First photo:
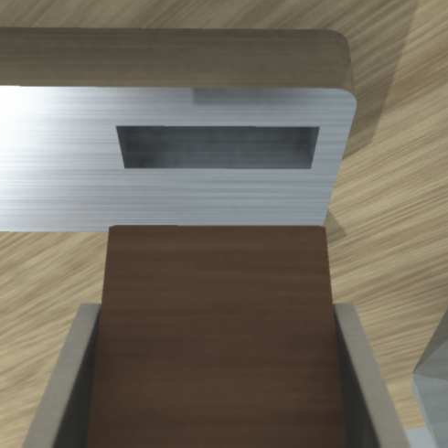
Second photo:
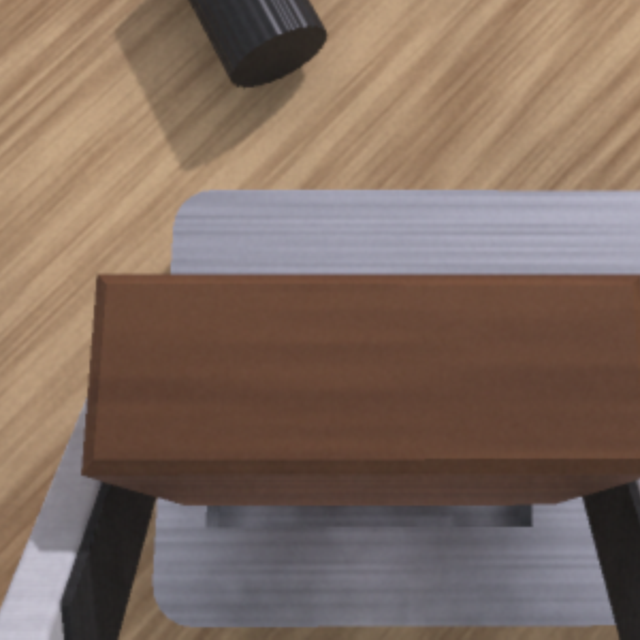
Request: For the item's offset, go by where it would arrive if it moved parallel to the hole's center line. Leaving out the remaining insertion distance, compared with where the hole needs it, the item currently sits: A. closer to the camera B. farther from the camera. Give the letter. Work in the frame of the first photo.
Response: B

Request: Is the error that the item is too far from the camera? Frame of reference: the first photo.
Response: Yes
